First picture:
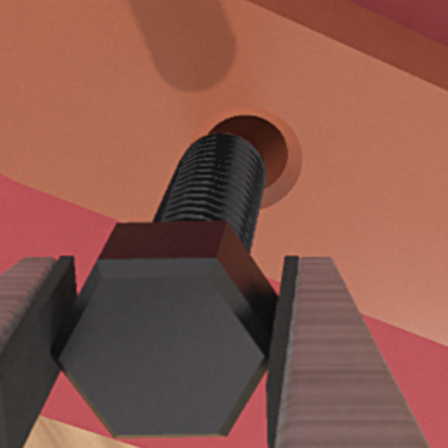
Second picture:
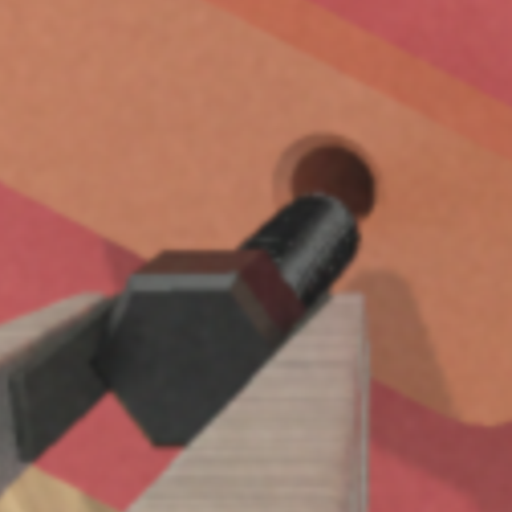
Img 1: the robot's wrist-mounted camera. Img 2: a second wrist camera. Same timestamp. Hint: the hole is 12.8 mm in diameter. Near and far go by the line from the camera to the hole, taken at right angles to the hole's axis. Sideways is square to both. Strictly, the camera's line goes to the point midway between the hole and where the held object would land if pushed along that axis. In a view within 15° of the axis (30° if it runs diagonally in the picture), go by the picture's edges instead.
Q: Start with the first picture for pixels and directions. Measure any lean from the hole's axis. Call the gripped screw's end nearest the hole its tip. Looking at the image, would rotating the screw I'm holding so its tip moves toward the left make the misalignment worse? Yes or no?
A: No
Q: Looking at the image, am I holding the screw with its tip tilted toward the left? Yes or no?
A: No
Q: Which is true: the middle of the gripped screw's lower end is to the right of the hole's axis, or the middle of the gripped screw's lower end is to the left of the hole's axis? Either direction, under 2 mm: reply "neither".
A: Left
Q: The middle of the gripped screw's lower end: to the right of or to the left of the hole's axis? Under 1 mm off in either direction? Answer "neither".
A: Left
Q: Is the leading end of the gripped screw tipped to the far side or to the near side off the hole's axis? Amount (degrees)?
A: 3° to the far side
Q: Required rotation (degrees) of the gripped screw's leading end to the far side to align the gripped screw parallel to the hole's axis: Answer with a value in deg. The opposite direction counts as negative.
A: -3
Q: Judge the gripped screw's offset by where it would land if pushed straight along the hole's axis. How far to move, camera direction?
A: 3 mm away from the camera.
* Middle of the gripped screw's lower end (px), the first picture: (222, 172)
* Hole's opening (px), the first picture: (244, 160)
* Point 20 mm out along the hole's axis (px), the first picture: (246, 225)
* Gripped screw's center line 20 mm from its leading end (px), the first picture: (201, 236)
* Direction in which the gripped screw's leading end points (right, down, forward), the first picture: [0.00, -0.28, 0.96]
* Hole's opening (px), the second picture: (328, 191)
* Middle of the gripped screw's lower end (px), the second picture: (318, 234)
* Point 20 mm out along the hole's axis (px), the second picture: (268, 222)
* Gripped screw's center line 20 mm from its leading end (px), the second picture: (271, 283)
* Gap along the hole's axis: 11 mm
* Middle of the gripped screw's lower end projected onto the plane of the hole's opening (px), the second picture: (349, 216)
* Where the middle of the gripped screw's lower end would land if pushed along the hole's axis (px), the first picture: (223, 138)
